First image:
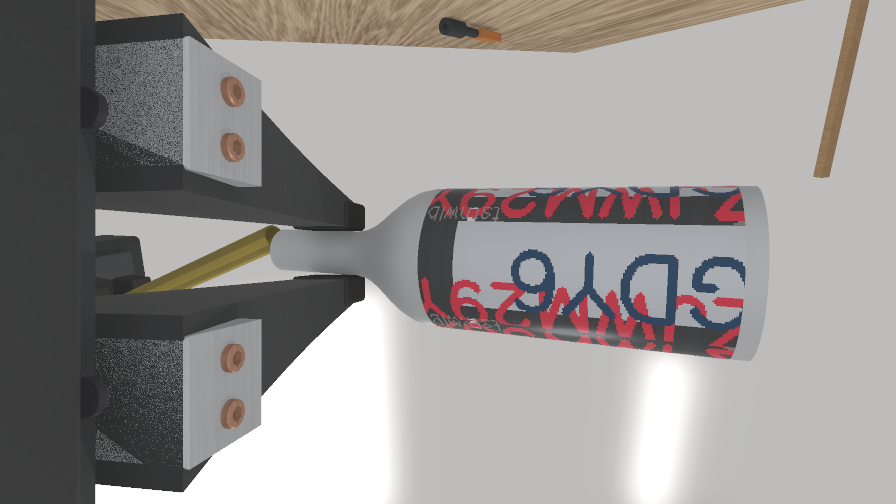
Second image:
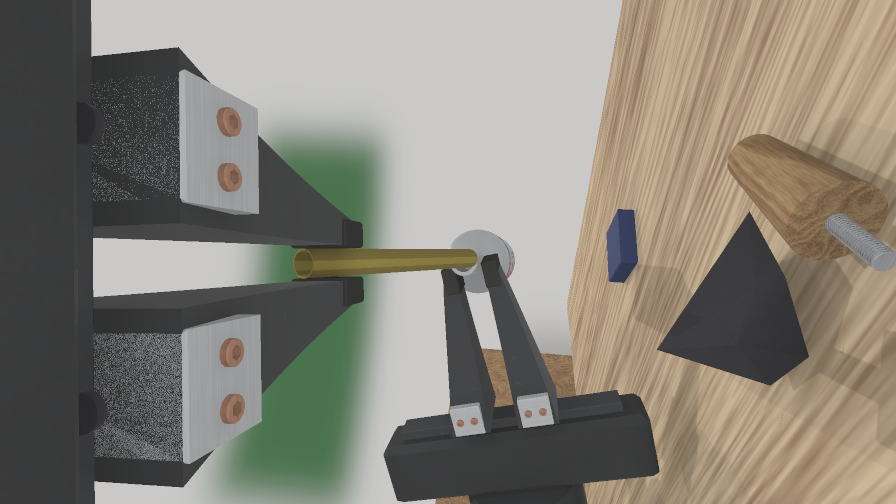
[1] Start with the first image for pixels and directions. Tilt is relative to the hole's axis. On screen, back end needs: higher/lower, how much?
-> Higher, 20°

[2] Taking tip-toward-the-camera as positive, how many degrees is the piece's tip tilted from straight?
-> 4 degrees

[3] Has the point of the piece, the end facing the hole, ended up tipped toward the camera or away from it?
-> Toward the camera

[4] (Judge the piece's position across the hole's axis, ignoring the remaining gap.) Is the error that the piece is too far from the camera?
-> Yes

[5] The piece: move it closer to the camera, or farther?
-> Closer

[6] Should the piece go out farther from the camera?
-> No

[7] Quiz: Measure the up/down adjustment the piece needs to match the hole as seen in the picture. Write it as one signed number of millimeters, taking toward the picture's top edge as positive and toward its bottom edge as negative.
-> -4.2 mm

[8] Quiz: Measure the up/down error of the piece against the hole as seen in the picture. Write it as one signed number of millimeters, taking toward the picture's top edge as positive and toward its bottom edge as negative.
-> +4.2 mm

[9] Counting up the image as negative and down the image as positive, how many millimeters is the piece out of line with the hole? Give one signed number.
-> -4.2 mm
